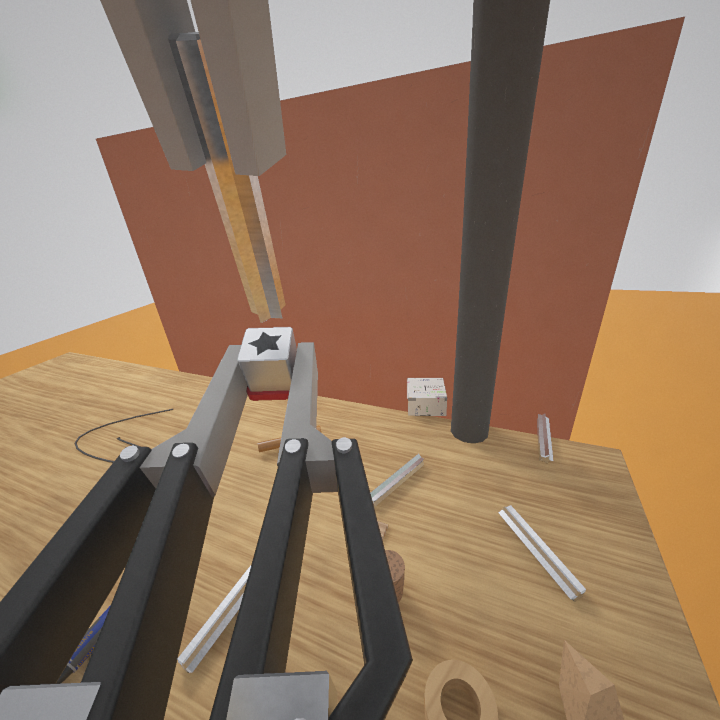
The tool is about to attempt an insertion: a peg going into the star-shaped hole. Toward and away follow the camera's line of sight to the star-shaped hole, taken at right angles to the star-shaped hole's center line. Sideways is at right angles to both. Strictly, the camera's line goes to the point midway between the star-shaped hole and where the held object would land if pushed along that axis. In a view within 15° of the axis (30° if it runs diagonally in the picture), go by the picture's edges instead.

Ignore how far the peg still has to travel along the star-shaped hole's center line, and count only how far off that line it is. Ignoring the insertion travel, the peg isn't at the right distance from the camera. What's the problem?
It's too far from the camera.

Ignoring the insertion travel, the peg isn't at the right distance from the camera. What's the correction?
Bring it closer to the camera.

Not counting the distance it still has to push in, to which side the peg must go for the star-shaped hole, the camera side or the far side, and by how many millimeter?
To the camera side, 4.8 mm.

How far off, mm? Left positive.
-4.6 mm

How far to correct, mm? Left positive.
4.6 mm
